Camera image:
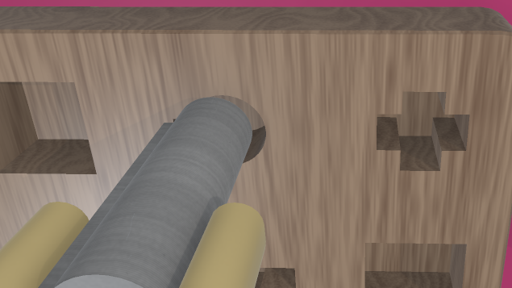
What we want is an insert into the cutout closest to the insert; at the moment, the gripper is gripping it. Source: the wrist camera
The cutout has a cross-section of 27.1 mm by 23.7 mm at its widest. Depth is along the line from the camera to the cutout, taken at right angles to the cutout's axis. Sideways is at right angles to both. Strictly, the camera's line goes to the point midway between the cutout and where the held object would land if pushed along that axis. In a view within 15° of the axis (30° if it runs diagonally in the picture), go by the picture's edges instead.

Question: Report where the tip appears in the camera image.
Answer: (214, 130)
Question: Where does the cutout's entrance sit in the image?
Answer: (226, 131)
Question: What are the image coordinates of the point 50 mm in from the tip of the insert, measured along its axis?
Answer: (138, 270)
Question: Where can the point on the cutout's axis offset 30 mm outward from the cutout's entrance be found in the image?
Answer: (192, 196)
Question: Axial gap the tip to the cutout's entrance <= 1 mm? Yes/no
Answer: no
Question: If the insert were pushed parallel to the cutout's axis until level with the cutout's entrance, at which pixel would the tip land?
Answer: (220, 120)
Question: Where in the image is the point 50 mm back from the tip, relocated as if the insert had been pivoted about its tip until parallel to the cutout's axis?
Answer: (135, 271)
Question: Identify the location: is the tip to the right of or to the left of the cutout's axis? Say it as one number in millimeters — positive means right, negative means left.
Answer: -2.9
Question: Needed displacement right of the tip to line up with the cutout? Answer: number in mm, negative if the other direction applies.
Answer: 2.9
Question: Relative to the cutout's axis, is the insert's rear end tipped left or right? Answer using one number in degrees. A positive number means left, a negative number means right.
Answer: -0.3
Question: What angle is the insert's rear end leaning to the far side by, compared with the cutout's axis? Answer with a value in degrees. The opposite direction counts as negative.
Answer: -0.6
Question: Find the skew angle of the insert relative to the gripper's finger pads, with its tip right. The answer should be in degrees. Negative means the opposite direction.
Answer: -0.6
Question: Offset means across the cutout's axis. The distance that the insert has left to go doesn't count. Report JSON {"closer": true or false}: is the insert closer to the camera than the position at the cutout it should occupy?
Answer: {"closer": true}
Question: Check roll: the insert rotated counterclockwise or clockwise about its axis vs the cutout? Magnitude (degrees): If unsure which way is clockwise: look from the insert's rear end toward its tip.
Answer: counterclockwise, 0.4 deg
